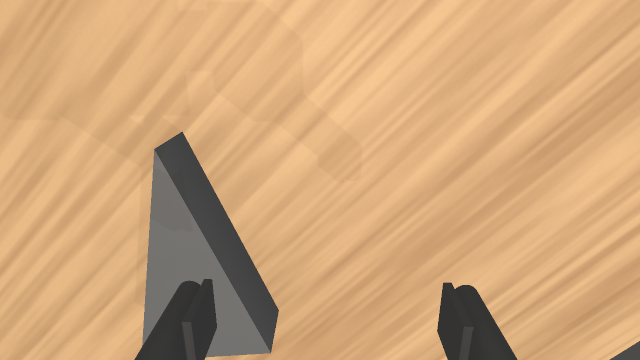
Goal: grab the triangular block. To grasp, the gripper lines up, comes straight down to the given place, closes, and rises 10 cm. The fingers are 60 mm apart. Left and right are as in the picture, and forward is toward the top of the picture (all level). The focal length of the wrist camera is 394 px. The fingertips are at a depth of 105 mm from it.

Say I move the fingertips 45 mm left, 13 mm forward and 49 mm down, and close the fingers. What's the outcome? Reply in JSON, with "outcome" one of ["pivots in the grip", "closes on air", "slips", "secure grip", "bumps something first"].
{"outcome": "secure grip"}
